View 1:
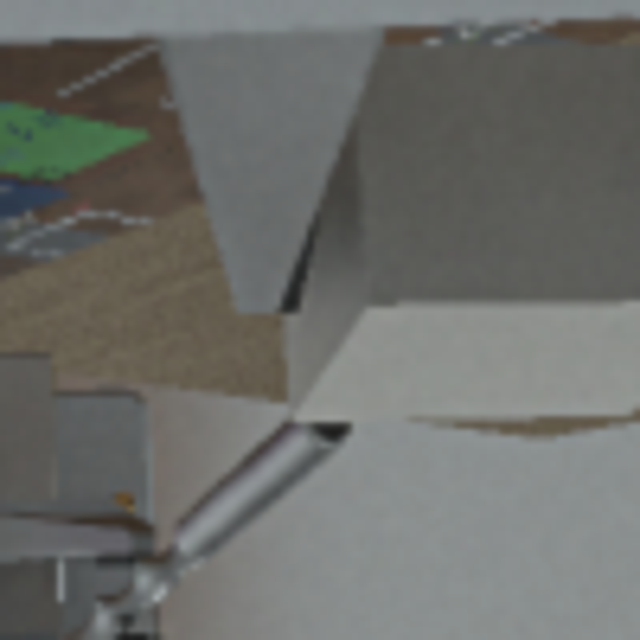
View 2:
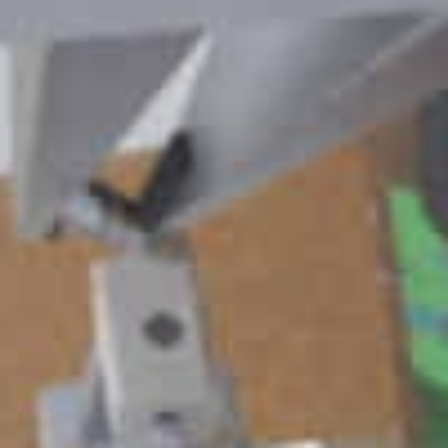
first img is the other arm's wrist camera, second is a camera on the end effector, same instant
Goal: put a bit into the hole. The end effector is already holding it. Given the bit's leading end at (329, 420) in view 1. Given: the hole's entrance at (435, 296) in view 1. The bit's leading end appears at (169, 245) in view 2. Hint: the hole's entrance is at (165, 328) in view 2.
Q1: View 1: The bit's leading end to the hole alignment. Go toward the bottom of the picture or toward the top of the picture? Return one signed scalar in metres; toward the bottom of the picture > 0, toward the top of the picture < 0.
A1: -0.0008
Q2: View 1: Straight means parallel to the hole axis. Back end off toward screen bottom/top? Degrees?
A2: Toward screen bottom, 11°
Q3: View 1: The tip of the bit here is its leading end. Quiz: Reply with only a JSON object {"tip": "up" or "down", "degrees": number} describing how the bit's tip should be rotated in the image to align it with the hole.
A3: {"tip": "down", "degrees": 11}
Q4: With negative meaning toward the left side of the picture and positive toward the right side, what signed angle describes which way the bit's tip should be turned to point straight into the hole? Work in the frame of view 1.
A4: -17°
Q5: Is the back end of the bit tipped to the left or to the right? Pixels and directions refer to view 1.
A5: left
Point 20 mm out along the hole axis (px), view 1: (391, 352)
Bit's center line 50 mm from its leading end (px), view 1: (165, 565)
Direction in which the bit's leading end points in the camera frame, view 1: [0.36, -0.43, -0.83]
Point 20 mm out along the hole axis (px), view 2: (167, 292)
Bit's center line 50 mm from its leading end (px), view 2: (125, 225)
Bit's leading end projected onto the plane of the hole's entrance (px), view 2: (163, 337)
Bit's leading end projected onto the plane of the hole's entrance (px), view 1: (416, 304)
